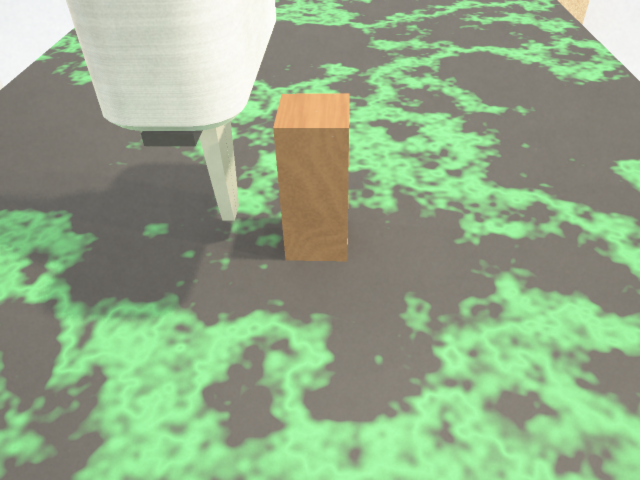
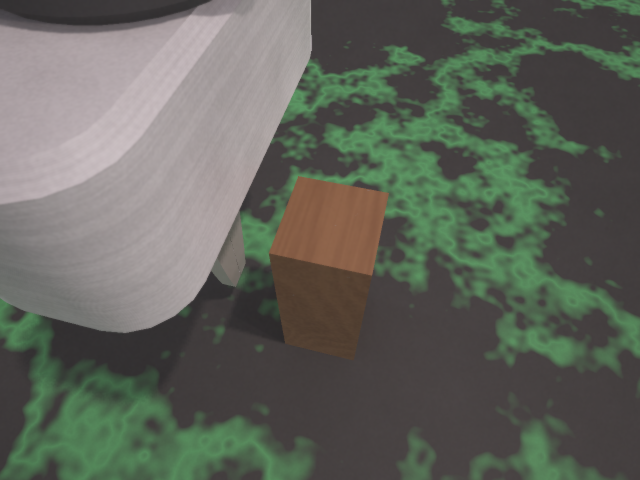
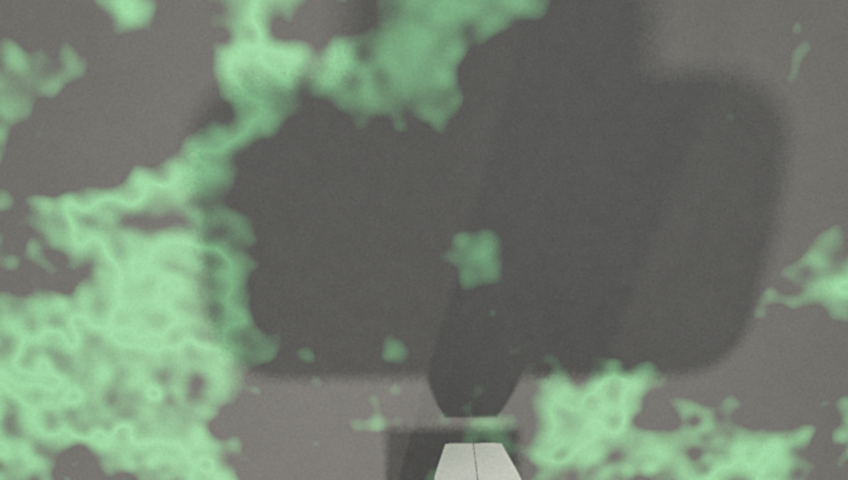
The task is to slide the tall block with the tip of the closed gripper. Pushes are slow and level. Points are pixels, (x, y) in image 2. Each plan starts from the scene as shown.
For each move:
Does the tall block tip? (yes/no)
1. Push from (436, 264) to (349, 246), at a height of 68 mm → yes
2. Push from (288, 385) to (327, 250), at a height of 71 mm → yes
